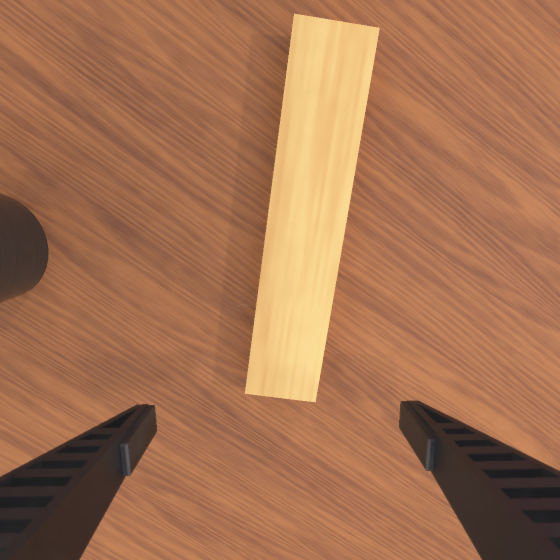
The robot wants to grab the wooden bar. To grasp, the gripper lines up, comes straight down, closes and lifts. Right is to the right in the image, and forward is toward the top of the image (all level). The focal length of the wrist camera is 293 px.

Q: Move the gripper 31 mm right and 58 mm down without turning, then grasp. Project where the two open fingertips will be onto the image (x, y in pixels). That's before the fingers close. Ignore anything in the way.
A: (259, 348) and (411, 346)

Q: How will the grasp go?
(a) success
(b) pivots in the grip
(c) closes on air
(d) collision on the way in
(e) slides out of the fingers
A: d

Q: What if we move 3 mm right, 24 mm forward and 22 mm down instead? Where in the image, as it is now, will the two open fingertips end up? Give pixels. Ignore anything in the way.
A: (182, 328) and (387, 325)

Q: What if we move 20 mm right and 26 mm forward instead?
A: (213, 342) and (465, 339)

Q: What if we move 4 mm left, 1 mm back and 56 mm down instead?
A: (191, 352) and (346, 350)

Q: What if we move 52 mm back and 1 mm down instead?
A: (167, 546) and (389, 542)

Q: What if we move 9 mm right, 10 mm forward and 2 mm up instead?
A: (180, 393) and (430, 390)

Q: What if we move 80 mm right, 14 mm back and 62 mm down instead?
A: (349, 369) and (495, 367)

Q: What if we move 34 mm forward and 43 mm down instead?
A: (189, 290) and (365, 288)

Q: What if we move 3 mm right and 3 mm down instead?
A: (167, 412) and (403, 408)
